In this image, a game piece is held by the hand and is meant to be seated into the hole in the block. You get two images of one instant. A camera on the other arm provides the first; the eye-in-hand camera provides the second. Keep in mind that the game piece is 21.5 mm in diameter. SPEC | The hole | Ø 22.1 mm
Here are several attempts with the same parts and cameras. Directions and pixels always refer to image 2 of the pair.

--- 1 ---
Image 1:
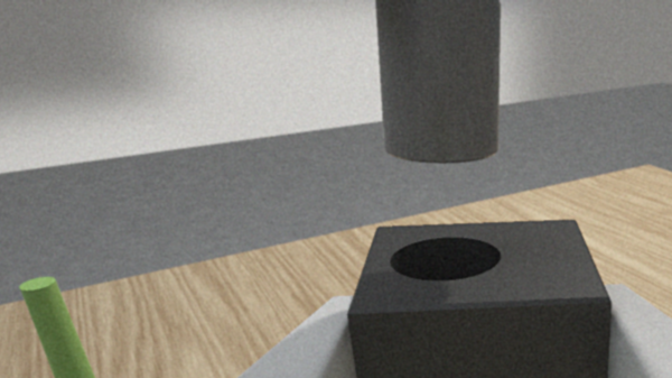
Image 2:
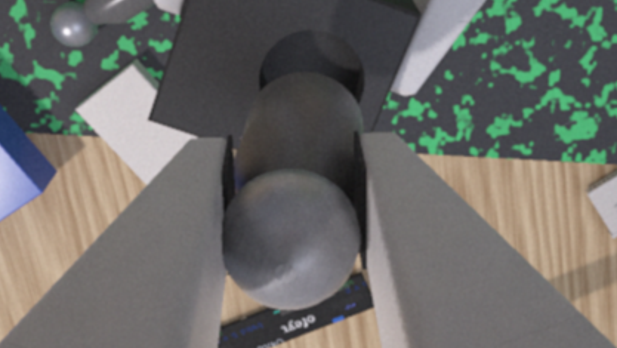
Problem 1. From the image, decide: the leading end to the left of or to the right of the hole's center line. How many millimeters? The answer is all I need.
Left, 1.5 mm

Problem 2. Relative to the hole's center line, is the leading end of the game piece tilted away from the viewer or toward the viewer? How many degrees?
0°
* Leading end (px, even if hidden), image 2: (305, 126)
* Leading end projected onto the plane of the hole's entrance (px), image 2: (305, 92)
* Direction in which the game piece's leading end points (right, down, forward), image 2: [-0.01, -0.34, 0.94]

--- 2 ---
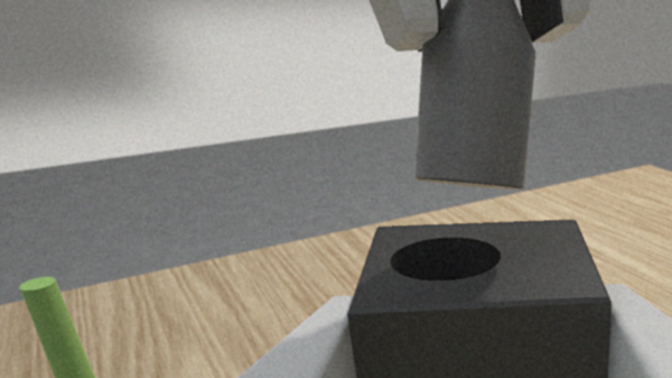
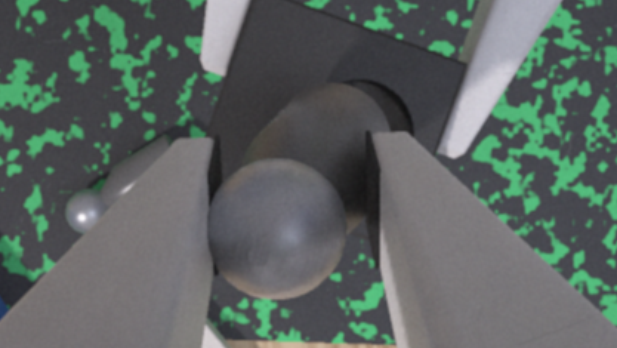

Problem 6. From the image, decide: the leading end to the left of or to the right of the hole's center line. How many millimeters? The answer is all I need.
Left, 6.0 mm

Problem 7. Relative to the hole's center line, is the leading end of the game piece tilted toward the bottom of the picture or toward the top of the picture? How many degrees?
Up, 15°
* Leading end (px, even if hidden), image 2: (334, 138)
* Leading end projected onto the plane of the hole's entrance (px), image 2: (331, 136)
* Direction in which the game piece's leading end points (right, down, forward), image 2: [0.15, -0.26, 0.95]

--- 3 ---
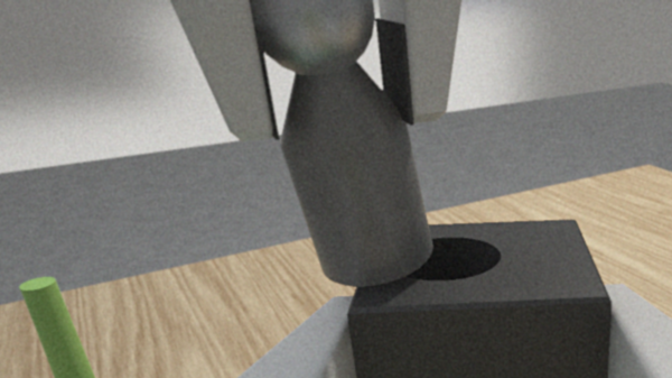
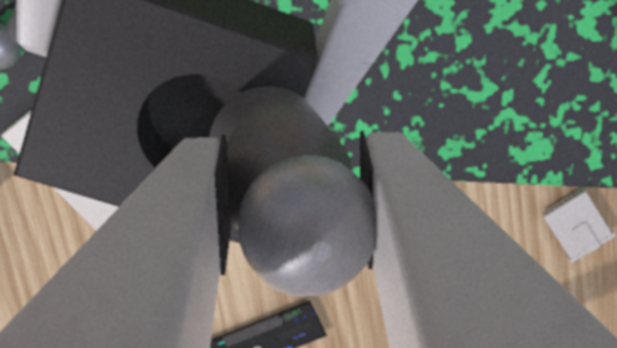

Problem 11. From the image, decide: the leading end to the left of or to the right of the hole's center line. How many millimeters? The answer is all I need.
Right, 13.1 mm

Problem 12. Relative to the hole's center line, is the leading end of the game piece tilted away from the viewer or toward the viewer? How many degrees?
Away, 7°
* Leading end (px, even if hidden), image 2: (267, 142)
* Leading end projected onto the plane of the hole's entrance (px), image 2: (267, 138)
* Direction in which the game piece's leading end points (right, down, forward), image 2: [-0.23, -0.24, 0.94]
